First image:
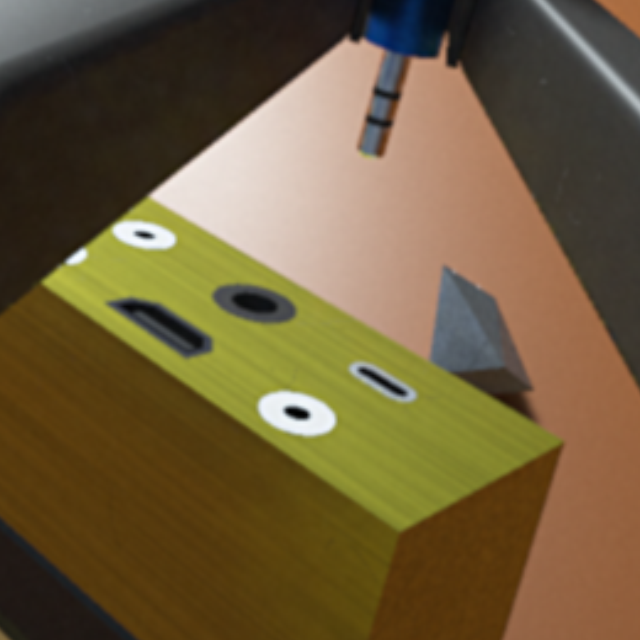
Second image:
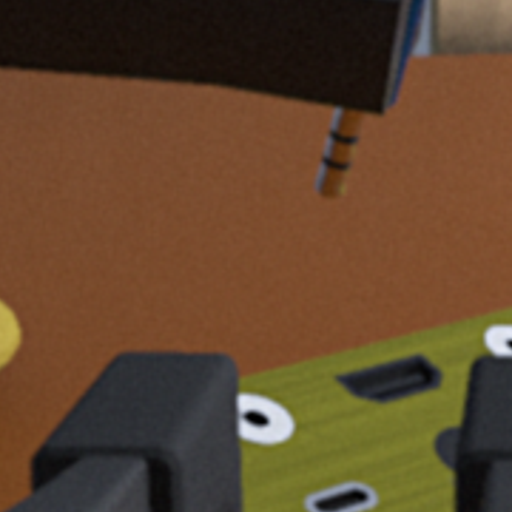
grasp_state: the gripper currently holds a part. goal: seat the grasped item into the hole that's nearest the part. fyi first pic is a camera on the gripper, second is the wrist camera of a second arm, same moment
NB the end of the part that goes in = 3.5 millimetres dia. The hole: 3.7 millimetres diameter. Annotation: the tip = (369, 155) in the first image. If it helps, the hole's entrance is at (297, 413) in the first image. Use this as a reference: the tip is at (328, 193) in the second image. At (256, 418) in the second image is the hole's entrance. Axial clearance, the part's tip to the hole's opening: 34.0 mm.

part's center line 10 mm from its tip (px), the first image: (391, 77)
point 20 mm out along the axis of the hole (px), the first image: (339, 263)
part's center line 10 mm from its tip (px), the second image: (348, 119)
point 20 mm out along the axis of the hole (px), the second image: (297, 290)
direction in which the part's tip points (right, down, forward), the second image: [-0.25, 0.83, 0.50]
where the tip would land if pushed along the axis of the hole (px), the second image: (256, 419)
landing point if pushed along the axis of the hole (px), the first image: (297, 413)
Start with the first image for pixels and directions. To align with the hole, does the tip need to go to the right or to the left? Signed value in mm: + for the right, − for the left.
0
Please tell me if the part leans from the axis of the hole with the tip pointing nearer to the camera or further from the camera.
further
